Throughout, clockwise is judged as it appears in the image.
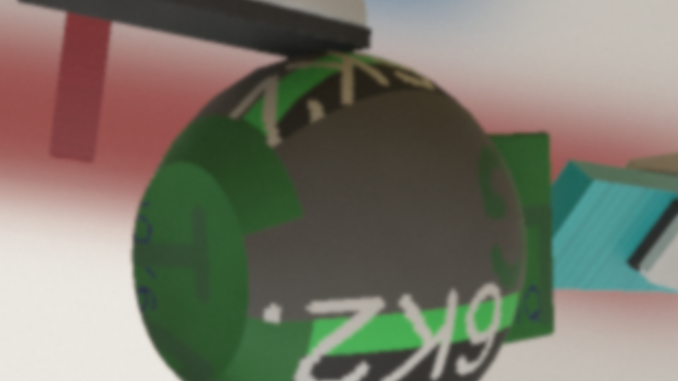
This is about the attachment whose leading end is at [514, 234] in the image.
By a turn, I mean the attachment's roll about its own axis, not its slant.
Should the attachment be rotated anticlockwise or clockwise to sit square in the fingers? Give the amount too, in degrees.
0°
